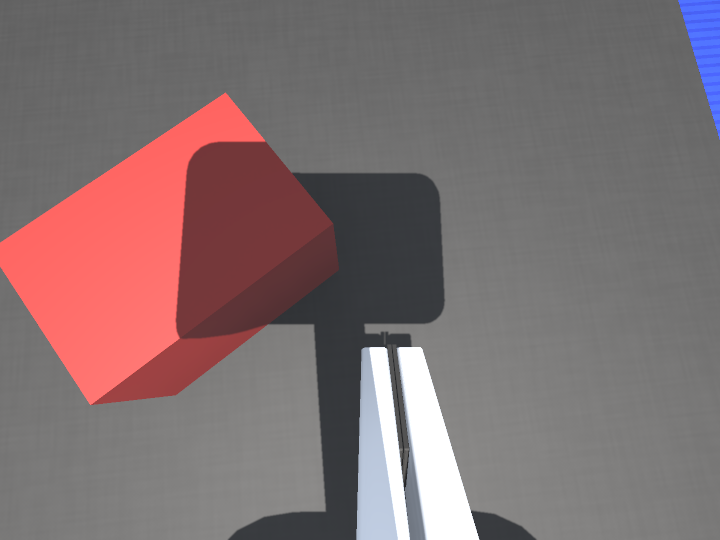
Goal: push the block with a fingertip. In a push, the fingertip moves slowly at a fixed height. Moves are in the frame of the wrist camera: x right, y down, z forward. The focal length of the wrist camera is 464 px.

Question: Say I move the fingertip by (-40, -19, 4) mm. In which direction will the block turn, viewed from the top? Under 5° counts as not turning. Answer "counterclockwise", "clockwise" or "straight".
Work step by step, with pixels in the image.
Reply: The push goes from (390, 361) to (244, 289).
In the image, it goes mostly left.
The center of mass is at (197, 261). Projected to the push's height, it's at (206, 268).
The push's line passes through the center of mass.
Pushing left, through the center of mass, slides it with almost no turn.
Answer: straight

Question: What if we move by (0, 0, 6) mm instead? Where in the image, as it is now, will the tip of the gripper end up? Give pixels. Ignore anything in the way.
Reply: (389, 357)
